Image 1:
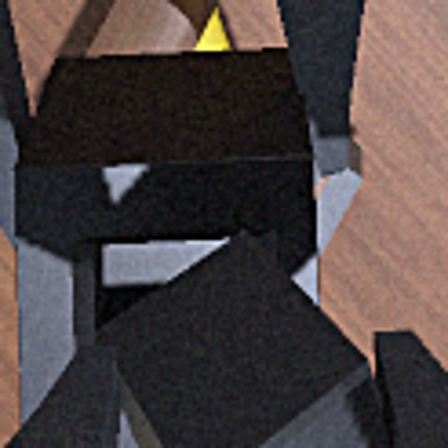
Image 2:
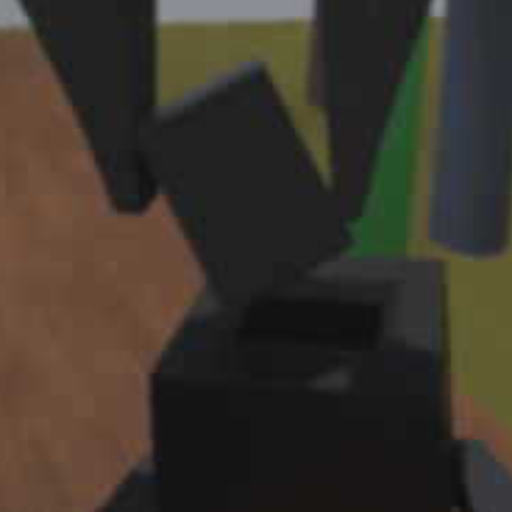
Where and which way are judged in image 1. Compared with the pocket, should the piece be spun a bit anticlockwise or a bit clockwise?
clockwise
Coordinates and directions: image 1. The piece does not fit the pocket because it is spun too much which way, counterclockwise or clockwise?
counterclockwise
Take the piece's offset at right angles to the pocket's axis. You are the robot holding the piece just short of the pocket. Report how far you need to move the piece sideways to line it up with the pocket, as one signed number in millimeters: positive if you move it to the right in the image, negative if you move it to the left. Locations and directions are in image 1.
-1.2 mm
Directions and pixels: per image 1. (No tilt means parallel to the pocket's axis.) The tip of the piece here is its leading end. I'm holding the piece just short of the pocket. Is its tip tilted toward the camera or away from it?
Away from the camera.
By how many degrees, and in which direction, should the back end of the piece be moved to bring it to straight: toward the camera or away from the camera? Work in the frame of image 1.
3°, away from the camera
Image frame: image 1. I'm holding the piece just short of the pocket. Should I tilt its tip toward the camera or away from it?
Toward the camera.
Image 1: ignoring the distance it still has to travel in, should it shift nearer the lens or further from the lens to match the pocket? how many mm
further from the lens, 2.6 mm
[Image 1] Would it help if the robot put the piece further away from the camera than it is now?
Yes
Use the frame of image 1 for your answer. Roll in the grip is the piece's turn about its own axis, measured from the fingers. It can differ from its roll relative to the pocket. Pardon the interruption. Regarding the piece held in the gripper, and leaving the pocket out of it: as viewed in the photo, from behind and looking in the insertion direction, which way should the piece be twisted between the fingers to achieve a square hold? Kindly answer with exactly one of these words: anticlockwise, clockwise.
clockwise
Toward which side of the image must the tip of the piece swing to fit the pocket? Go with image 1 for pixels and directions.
Right
